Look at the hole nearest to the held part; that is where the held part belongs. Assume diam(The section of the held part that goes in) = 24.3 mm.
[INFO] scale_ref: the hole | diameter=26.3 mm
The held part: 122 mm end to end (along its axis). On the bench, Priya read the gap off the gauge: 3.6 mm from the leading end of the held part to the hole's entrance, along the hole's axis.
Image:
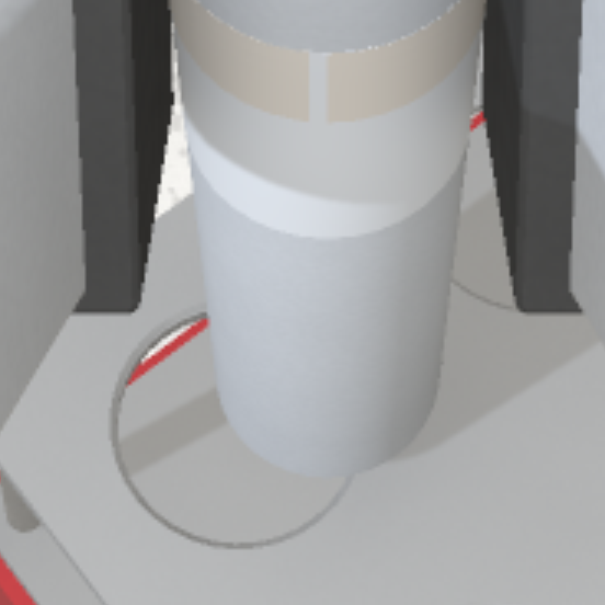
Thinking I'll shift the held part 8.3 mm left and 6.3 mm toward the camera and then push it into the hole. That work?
Not yet. Tilt the held part's top 5° right and 2° toward the camera, pivoting on its bottom. Then make that move, and guide it straight in.
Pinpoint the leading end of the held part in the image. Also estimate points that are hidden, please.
(327, 372)
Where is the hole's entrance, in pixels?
(238, 420)
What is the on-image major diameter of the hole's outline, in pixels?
241 px
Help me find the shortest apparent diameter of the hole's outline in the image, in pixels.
234 px
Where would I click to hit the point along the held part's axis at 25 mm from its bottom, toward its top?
(327, 278)
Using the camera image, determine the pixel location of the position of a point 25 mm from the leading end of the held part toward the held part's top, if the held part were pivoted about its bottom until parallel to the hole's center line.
(349, 292)
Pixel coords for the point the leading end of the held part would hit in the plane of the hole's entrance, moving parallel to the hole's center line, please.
(324, 382)
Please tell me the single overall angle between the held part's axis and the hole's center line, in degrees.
6°
